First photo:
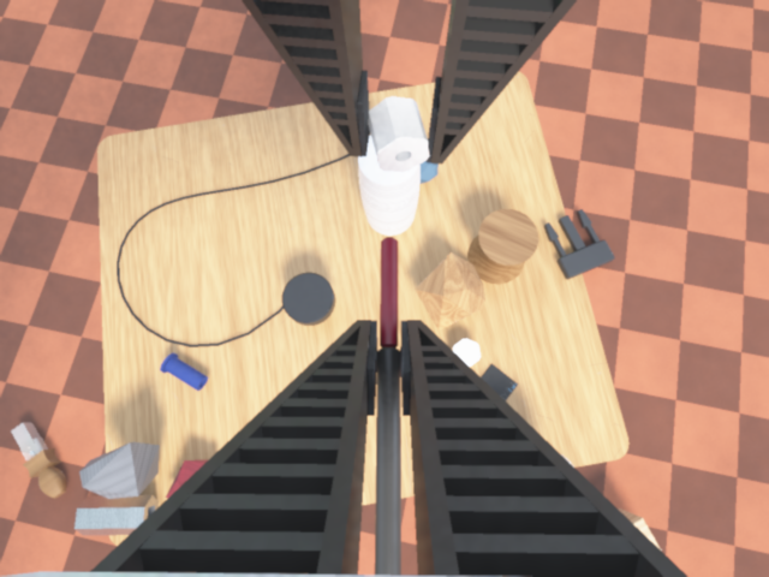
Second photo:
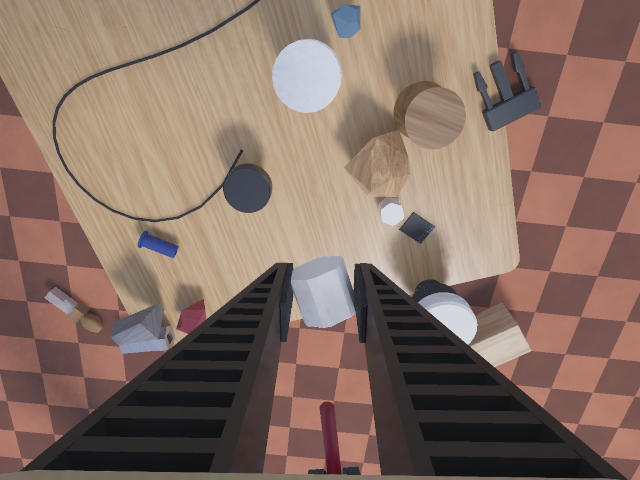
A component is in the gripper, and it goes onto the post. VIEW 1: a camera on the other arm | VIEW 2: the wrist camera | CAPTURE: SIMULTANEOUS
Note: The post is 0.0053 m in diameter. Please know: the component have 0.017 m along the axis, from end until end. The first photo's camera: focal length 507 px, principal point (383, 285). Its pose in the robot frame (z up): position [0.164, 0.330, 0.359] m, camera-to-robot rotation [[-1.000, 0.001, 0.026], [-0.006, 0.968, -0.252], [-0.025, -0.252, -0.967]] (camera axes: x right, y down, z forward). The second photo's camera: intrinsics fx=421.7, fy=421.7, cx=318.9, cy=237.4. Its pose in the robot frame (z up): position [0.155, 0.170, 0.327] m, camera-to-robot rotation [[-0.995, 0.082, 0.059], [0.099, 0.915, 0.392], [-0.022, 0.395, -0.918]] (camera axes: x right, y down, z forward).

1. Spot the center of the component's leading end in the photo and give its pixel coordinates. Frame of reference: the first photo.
(403, 156)
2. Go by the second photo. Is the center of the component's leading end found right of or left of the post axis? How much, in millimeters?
4.8 mm right
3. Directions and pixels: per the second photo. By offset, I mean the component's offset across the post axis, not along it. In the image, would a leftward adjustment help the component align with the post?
Yes
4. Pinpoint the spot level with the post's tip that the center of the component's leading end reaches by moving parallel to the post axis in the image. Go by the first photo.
(404, 245)
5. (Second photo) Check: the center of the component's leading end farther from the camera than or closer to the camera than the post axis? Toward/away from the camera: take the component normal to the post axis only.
farther
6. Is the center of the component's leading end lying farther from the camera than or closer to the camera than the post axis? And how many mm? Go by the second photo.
4.6 mm farther
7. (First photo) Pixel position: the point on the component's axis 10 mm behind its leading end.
(397, 132)
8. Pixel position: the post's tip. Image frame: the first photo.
(389, 238)
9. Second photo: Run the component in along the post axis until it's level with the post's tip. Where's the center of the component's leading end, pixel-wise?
(339, 393)
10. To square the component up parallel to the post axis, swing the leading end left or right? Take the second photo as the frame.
left
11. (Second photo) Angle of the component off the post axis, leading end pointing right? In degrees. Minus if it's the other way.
12.2
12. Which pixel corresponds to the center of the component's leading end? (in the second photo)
(331, 313)
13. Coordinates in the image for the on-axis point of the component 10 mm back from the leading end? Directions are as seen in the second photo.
(322, 286)
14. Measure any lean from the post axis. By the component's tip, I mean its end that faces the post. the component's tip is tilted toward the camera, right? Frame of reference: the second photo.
yes
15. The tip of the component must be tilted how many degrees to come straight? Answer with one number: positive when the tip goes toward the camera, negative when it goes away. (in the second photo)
-3.6°
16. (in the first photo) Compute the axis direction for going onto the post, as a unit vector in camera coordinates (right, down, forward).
[-0.01, 0.94, -0.33]
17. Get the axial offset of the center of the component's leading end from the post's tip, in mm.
31.9
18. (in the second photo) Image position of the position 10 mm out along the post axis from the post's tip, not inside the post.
(323, 379)
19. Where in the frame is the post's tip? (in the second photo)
(326, 404)
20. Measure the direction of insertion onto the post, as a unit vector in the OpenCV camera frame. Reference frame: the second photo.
[0.10, 0.94, 0.31]
